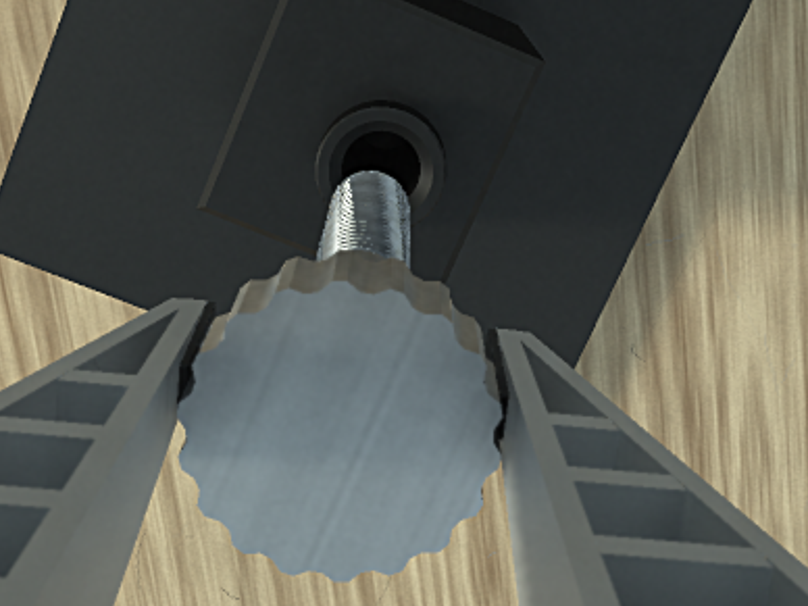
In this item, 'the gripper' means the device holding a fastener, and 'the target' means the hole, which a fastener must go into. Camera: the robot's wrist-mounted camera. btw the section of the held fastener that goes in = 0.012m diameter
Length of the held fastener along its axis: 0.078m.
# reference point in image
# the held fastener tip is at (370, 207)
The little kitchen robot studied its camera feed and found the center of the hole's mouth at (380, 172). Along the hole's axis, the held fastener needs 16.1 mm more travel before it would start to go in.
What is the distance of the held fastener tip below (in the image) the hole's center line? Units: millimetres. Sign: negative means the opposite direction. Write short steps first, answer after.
Tip at (370, 207), hole at (380, 172)
Gap along the axis ≈ 16.1 mm
Pushed straight in, it lands at (373, 181)
Its miss has a component of 9.7 px down in the image
Scale that way ≈ 5.95 px/mm
Offset = 9.7 / 5.95 = 1.6 mm
Final answer: +1.6
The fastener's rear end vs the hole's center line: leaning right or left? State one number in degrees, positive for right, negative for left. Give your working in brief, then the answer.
Tip at (370, 207)
50 mm back along its center line: (355, 324)
If it were straight, that would be at (355, 324)
The difference has a component of 0.0 px right
At about 9.05 px/mm, that's 0.0 / 9.05 = 0.0 mm
Its rear end leans asin(0.0 / 50) = 0° that way
Final answer: 0
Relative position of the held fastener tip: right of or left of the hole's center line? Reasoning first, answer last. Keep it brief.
Tip at (370, 207), hole at (380, 172)
Gap along the axis ≈ 16.1 mm
Pushed straight in, it lands at (373, 181)
Its miss has a component of 7.4 px left
Scale that way ≈ 6.13 px/mm
Offset = 7.4 / 6.13 = 1.2 mm
Final answer: Left
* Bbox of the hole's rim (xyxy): [340, 133, 420, 210]
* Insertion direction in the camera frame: [-0.04, -0.24, 0.97]
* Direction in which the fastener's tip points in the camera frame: [-0.04, -0.24, 0.97]
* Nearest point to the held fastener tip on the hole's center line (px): (378, 196)
